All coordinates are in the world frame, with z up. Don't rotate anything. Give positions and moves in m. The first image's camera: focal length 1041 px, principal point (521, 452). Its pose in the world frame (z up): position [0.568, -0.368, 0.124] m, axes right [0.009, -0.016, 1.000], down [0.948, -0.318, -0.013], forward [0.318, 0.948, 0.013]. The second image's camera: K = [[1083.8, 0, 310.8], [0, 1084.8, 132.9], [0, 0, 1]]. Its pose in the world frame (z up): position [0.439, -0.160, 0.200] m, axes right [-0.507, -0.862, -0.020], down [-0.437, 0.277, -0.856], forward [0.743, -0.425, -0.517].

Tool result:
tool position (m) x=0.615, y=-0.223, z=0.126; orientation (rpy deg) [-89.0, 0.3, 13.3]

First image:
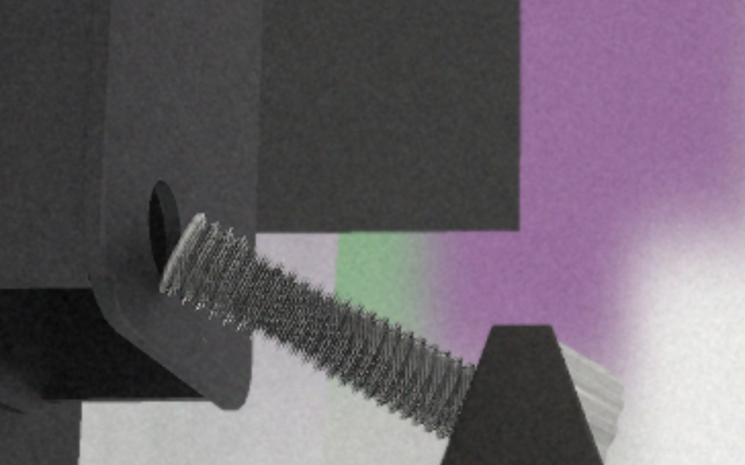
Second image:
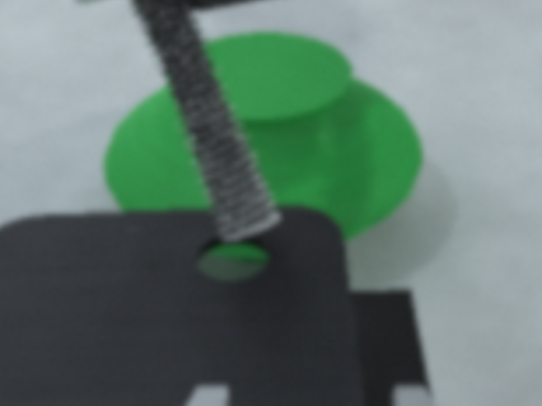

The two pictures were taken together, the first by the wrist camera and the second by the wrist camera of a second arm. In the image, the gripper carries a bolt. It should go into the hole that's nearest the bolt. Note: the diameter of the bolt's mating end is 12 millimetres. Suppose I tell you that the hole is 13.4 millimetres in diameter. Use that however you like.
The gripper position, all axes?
x=0.615, y=-0.223, z=0.126
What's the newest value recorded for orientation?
[-89.0, 0.3, 13.3]
